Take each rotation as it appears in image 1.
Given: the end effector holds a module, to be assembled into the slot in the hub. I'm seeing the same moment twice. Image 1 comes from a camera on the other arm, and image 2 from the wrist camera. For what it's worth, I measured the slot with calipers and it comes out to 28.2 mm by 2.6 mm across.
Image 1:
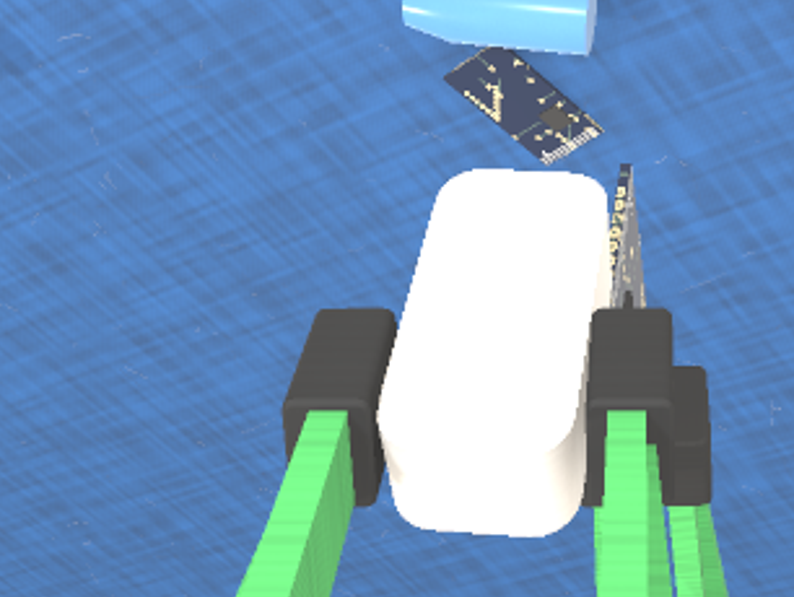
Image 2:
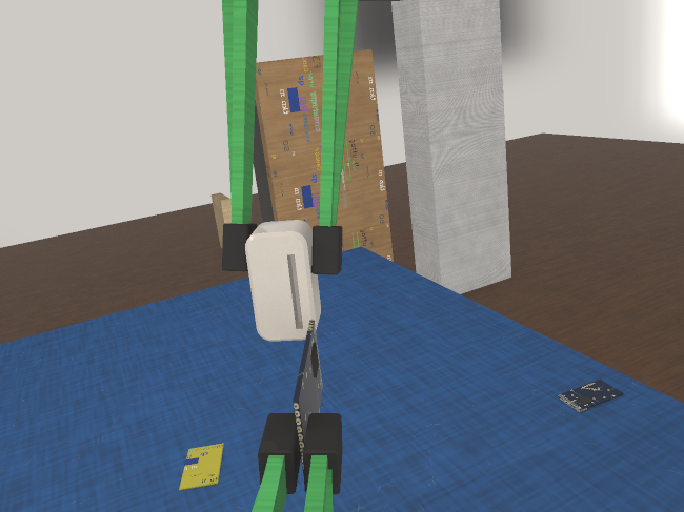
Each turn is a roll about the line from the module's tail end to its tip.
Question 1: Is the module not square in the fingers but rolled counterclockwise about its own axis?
no
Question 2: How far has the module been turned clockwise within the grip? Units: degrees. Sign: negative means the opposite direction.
4
